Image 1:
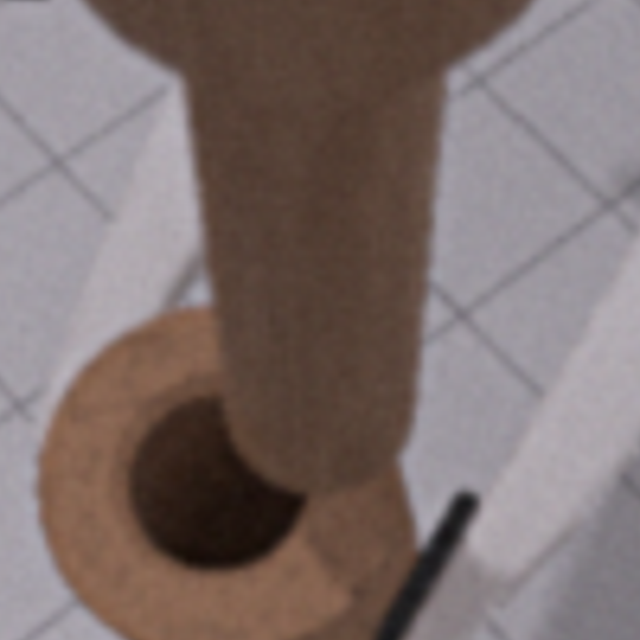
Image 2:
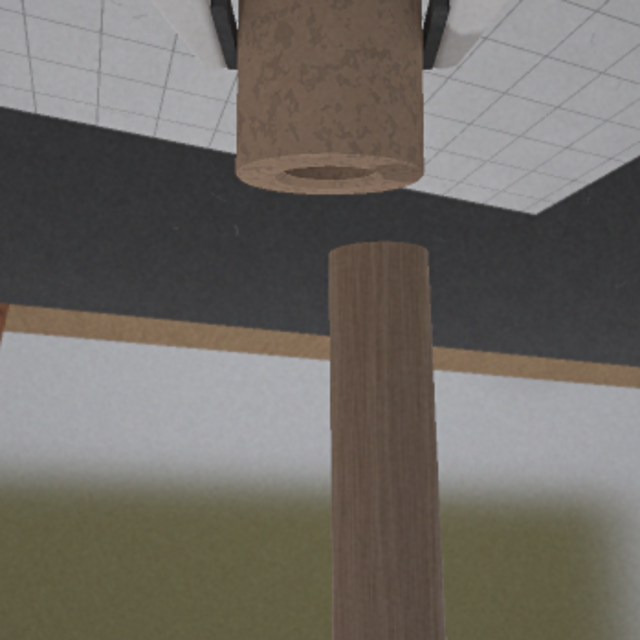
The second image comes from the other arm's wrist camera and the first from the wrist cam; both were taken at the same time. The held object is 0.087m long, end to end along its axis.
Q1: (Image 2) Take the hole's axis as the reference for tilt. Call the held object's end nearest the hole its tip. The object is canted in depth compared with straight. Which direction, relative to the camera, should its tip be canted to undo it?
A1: Toward the camera

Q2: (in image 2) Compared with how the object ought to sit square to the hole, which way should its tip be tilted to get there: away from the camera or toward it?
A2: Toward it

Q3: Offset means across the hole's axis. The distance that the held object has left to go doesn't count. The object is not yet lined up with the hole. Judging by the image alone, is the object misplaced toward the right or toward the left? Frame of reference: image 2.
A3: Toward the right

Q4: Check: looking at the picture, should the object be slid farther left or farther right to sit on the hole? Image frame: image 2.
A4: Farther left

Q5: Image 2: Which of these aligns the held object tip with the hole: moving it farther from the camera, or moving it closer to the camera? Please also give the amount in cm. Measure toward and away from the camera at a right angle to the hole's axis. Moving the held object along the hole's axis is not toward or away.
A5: 0.68 cm farther

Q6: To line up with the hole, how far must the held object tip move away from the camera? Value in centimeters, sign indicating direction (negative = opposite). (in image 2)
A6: +0.68
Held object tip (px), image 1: (321, 404)
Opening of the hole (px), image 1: (215, 479)
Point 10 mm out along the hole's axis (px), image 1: (197, 451)
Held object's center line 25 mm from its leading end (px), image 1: (318, 259)
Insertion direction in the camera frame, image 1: [0.09, 0.16, 0.98]
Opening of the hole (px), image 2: (330, 178)
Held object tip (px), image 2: (378, 253)
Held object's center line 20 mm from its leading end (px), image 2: (382, 399)
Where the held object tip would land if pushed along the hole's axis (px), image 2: (377, 168)
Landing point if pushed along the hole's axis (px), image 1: (335, 441)
